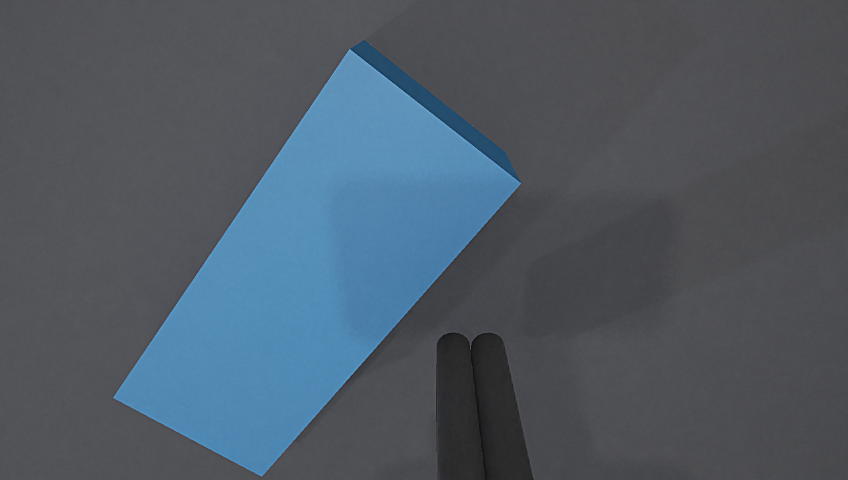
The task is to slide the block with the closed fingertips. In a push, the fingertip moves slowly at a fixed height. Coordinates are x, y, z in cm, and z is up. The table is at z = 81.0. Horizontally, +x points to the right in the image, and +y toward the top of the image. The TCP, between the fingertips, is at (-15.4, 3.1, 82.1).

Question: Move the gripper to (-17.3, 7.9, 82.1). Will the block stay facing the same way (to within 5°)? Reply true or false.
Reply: false

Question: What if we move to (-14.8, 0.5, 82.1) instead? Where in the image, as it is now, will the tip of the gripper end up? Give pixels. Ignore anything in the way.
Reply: (490, 468)

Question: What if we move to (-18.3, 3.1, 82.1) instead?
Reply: (328, 370)

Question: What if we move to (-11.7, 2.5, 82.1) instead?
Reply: (642, 398)
